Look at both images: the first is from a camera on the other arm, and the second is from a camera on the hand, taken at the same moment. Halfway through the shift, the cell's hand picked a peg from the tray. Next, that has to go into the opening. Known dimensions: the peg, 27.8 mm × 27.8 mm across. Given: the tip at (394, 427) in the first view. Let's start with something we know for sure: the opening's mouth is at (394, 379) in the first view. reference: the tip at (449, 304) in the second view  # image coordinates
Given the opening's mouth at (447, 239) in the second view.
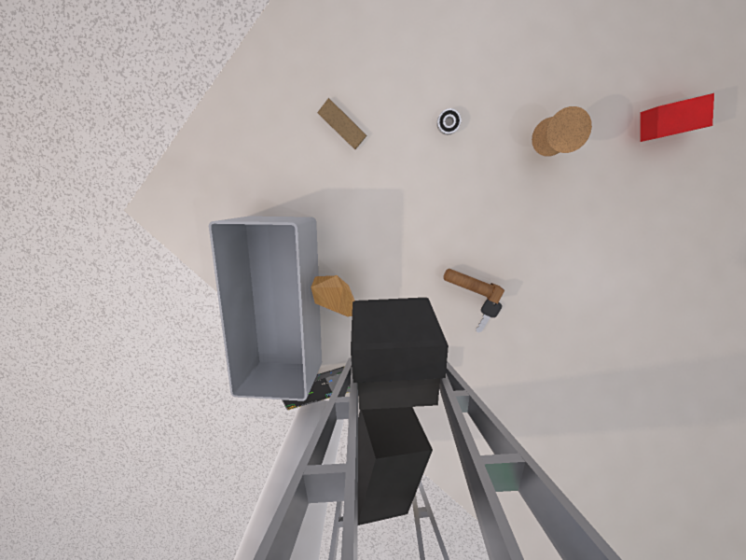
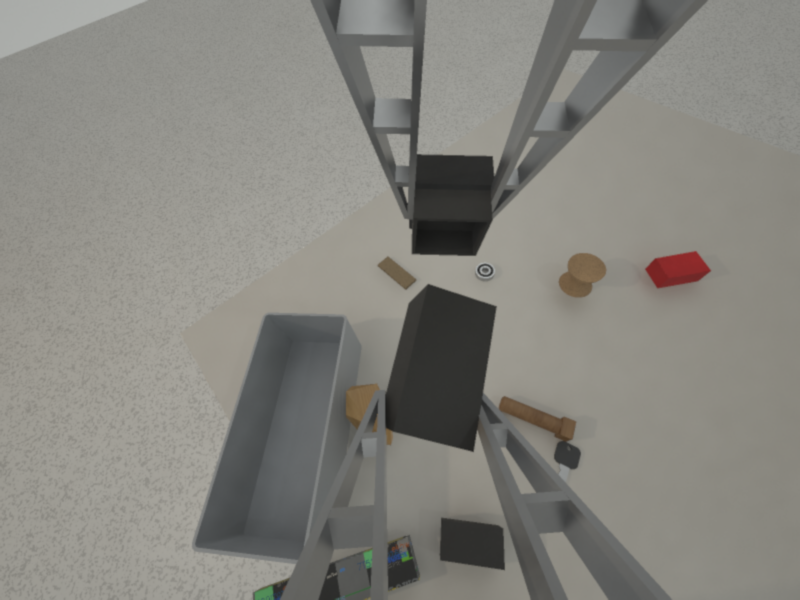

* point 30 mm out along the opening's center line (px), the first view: (394, 426)
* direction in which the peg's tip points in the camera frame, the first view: [0.18, -0.89, -0.42]
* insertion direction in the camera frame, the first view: [-0.03, -0.90, -0.43]
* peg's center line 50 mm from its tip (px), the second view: (422, 432)
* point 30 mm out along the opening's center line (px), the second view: (449, 303)
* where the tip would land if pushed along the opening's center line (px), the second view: (447, 239)
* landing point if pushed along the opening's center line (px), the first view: (394, 379)
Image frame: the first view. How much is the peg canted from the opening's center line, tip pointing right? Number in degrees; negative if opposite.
12.0
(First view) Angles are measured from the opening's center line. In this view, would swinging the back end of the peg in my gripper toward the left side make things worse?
Yes
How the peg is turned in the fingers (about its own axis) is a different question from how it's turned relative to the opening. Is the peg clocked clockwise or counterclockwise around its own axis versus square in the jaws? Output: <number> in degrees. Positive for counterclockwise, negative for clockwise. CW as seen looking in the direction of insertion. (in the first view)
-13.8
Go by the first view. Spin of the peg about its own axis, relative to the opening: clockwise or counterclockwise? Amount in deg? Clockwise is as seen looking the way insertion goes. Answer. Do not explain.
clockwise, 13.8°
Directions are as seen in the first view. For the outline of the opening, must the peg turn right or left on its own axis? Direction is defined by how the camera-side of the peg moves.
left
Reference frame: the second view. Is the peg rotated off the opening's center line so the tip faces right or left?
right
